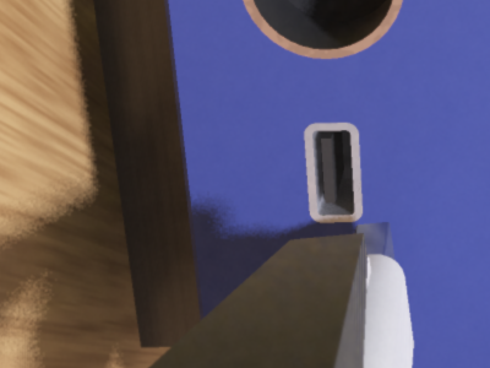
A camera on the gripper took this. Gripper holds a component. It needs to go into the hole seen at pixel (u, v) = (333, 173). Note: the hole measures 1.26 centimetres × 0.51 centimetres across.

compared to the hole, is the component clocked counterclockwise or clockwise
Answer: counterclockwise

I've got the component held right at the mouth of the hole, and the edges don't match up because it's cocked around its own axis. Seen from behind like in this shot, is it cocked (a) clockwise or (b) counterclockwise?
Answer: b

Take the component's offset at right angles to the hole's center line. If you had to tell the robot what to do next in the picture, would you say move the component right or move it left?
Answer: I'd say move it left.

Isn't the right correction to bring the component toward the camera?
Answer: Yes
